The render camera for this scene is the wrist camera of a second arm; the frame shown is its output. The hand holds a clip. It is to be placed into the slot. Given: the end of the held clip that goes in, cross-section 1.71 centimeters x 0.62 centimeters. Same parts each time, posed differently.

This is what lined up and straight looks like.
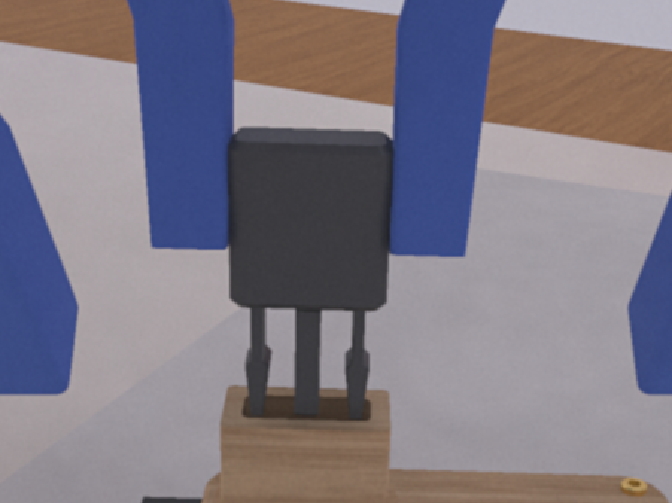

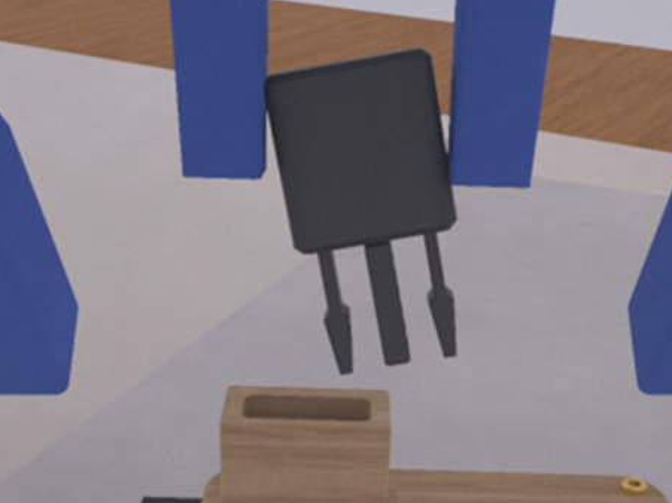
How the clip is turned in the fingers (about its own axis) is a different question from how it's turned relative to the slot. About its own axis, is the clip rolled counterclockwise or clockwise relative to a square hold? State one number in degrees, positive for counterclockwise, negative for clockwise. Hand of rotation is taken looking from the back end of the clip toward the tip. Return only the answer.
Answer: -1.0
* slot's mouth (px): (307, 407)
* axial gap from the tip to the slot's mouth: 12 mm
